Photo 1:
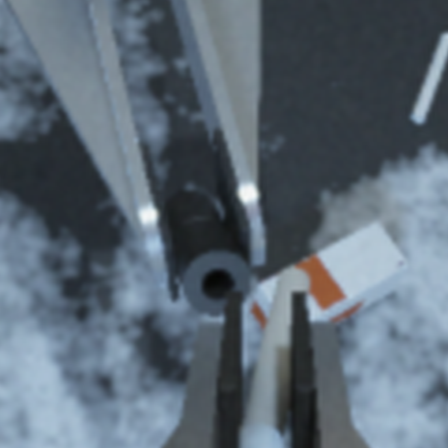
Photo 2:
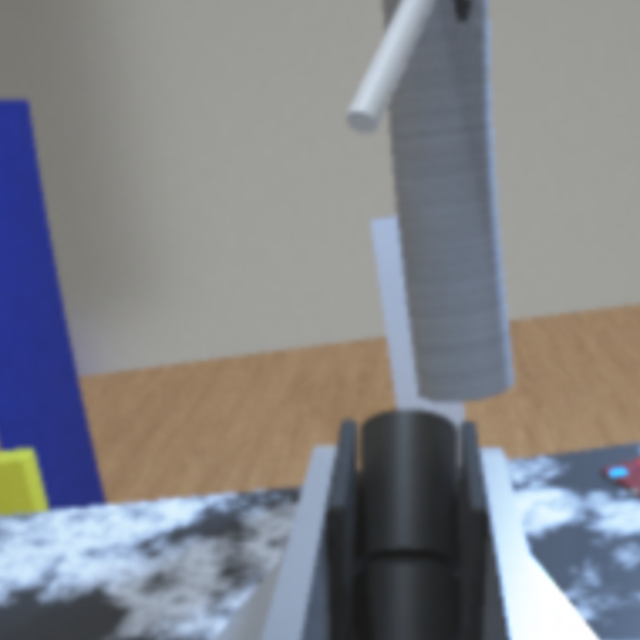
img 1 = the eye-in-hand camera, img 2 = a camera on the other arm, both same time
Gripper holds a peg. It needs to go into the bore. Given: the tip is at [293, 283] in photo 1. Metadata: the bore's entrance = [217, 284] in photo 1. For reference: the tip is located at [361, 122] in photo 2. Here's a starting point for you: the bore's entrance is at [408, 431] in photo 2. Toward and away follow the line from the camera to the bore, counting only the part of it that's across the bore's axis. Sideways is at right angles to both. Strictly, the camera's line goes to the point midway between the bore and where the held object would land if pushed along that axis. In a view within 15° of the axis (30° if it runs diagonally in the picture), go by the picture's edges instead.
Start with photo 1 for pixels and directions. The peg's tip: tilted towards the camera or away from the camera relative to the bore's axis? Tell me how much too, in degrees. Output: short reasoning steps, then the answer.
Tip at [293, 283]
30 mm back along its center line: [274, 372]
If it were straight, that would be at [347, 371]
The difference has a component of 26.5 px towards the camera
At about 7.11 px/mm, that's 26.5 / 7.11 = 3.7 mm
Its back end leans asin(3.7 / 30) = 7° that way, so its tip points away from the camera
Answer: away, 7°
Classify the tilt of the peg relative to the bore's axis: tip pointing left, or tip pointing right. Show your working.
Tip at [293, 283]
30 mm back along its center line: [274, 372]
If it were straight, that would be at [347, 371]
The difference has a component of 65.0 px left
At about 8.2 px/mm, that's 65.0 / 8.2 = 7.9 mm
Its back end leans asin(7.9 / 30) = 15° that way, so its tip points right
Answer: right
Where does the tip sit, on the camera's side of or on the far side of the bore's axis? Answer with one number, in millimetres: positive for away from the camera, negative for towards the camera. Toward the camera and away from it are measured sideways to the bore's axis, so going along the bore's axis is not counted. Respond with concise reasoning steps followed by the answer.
Photo 1: tip at [293, 283], bore at [217, 284]
Photo 2: tip at [361, 122], bore at [408, 431]
Let g be the gap along the axis, d the offset away from photo 1's camera, and s the offset to the right in photo 1
s ≈ 11.2 mm
In photo 1 it looks 4.2 mm out along the axis: 0.4 g + 0.92 d - 0.06 s = 4.2
In photo 2 it looks 44.7 mm out along the axis: 0.89 g - 0.44 d + 0.12 s = 44.7
Solving: g = 42.3 mm, d = -13.1 mm
Answer: -13.1
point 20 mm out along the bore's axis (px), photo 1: [236, 327]
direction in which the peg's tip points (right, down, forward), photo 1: [0.09, -0.28, 0.96]
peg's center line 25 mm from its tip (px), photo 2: [412, 13]
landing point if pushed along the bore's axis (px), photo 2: [348, 373]
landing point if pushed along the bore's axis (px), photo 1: [242, 199]
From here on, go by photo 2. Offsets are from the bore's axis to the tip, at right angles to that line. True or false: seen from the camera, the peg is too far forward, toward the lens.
True
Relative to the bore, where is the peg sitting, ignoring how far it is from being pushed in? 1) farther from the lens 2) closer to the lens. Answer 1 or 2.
2
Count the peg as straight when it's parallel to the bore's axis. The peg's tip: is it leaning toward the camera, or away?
away
